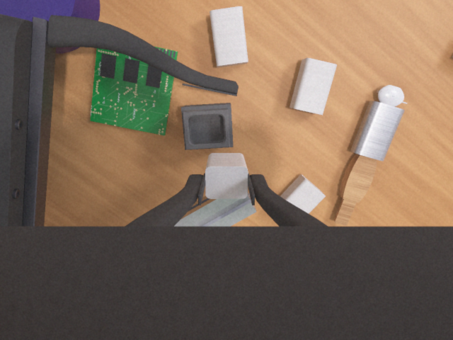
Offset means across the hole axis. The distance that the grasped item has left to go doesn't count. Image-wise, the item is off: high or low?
Low
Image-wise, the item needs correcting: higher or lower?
Higher
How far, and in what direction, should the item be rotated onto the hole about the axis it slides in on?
3 degrees counterclockwise
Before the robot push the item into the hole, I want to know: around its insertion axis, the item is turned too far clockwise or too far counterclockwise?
Too far clockwise
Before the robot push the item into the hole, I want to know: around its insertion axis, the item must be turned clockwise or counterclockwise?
Counterclockwise
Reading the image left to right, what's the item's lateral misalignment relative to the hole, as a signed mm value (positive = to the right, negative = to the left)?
+10.5 mm
